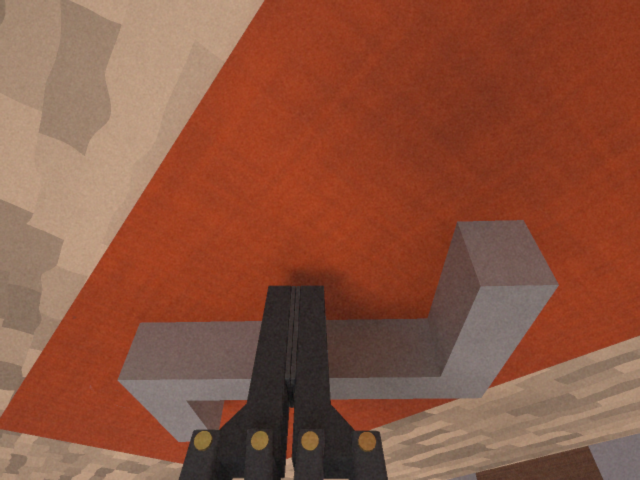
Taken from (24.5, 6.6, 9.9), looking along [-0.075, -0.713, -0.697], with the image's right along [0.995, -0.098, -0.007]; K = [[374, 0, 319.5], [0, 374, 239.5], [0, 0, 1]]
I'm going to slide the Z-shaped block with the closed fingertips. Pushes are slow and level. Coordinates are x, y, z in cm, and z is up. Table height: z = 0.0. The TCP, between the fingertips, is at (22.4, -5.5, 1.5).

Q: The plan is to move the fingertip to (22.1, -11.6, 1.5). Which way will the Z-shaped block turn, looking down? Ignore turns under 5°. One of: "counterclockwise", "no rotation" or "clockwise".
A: no rotation

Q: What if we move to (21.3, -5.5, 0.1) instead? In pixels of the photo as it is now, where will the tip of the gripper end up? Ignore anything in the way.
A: (273, 277)

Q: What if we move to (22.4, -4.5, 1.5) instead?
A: (293, 287)

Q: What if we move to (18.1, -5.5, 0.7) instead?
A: (196, 293)

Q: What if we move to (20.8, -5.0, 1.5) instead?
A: (253, 298)
